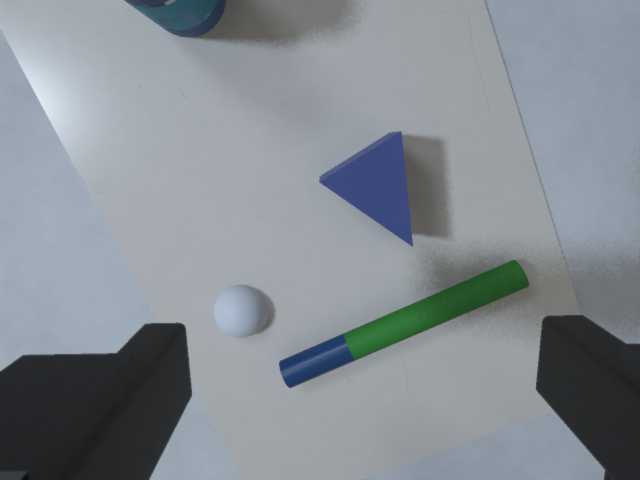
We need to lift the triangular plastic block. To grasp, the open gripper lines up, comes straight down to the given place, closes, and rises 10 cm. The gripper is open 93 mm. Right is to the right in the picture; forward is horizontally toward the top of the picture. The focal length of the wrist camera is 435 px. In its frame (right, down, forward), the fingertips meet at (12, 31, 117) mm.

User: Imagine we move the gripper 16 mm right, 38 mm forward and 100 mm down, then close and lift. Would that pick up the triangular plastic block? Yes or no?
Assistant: Yes
